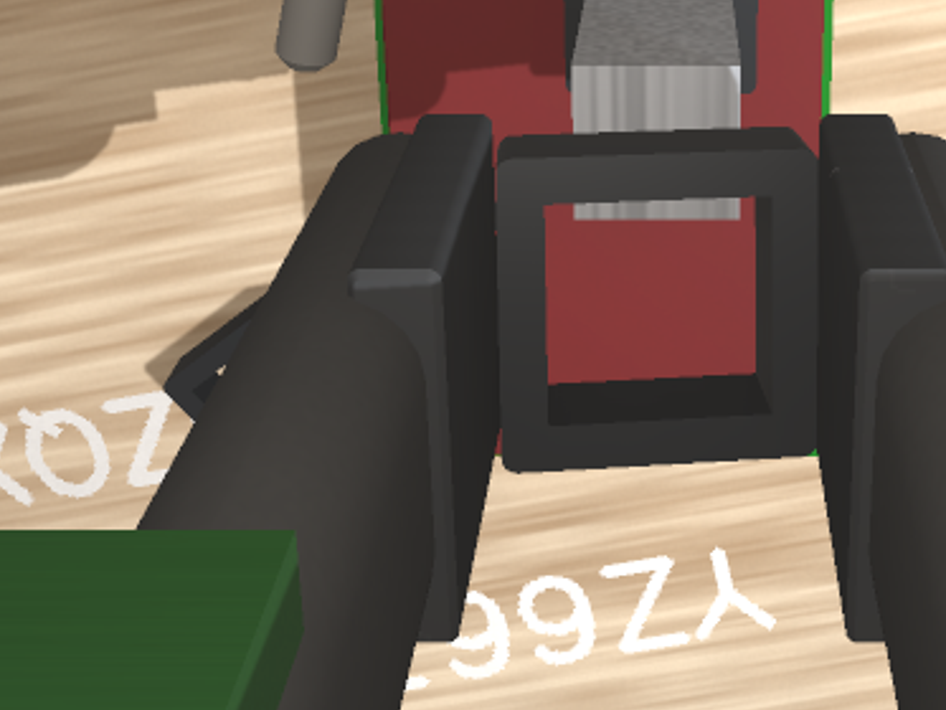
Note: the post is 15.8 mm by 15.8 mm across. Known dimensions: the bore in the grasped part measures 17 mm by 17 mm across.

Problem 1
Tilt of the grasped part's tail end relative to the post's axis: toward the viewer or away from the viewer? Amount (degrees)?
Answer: toward, 10.3°
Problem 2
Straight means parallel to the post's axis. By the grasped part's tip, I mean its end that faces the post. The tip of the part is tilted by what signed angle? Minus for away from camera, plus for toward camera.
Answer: -10.3°
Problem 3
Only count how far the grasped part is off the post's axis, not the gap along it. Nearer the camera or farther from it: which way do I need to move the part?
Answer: Nearer the camera.
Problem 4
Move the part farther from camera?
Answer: No
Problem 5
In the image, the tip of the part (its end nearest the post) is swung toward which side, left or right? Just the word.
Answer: left
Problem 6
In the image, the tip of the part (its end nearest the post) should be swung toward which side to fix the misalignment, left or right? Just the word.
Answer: right
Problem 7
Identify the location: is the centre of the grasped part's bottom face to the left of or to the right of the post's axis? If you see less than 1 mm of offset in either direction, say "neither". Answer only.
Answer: neither
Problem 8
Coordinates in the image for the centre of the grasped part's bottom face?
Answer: (651, 276)
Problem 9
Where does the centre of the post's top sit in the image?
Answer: (656, 143)
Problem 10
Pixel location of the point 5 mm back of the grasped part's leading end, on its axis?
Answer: (656, 298)
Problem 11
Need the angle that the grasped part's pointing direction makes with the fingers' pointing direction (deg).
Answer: 11.7°
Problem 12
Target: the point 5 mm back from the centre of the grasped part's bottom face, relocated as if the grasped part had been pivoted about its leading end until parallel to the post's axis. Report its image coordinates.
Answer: (650, 309)
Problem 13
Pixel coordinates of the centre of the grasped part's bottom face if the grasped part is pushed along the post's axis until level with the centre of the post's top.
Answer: (654, 167)
